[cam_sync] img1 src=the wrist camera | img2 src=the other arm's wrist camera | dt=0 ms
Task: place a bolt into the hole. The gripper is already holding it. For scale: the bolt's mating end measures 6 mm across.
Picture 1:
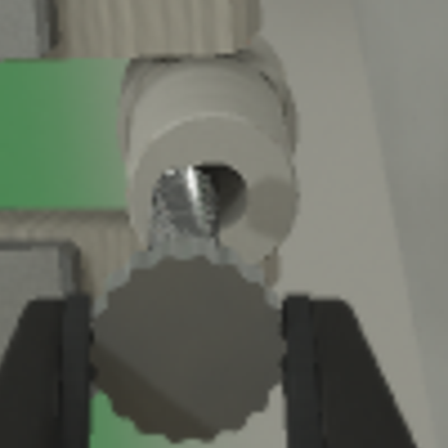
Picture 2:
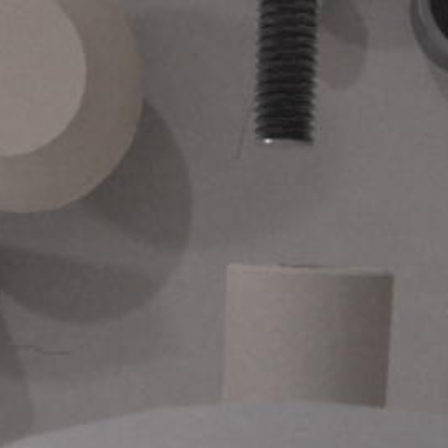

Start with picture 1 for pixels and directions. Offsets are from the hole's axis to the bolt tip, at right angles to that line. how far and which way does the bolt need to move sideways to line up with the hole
2.9 mm right
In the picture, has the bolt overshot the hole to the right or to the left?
It has overshot to the left.
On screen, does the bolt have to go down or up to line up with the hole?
Down
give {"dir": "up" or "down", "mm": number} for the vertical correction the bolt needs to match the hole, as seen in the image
{"dir": "down", "mm": 2.9}
